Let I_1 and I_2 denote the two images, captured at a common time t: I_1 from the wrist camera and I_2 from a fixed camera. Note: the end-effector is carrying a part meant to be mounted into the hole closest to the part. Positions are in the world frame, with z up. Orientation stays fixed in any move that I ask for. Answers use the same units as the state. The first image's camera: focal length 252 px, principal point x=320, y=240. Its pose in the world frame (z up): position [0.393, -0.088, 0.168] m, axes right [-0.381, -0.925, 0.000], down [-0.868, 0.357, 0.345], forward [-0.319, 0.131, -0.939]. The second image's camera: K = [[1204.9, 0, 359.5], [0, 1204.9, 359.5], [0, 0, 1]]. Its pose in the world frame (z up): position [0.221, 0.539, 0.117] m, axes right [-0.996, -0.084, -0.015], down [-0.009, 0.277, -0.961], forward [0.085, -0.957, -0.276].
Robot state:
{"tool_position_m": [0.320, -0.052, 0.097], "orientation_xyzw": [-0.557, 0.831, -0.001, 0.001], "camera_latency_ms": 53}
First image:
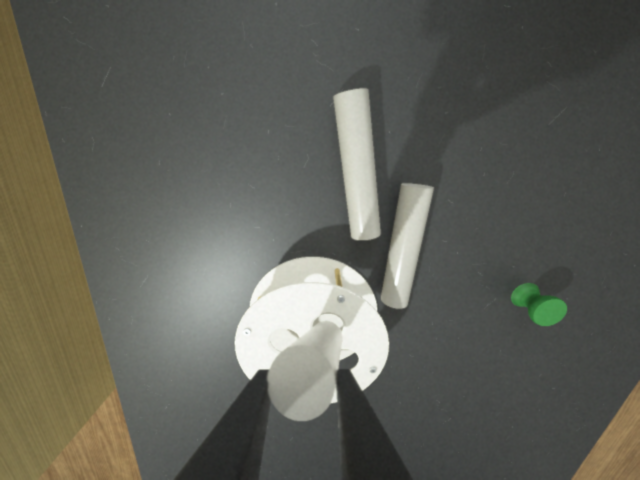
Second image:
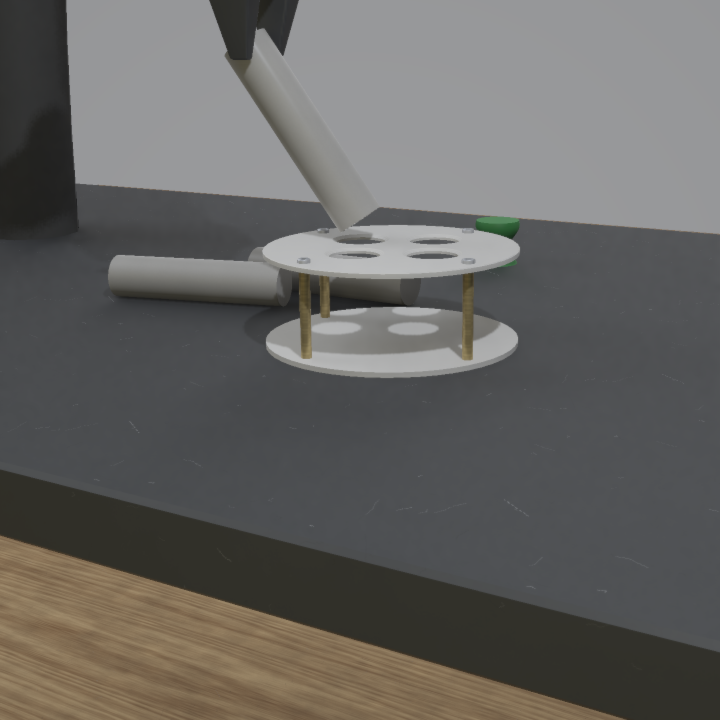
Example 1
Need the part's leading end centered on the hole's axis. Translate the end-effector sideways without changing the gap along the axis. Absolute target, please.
[0.320, -0.054, 0.097]
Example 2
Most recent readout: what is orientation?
[-0.557, 0.831, -0.001, 0.001]
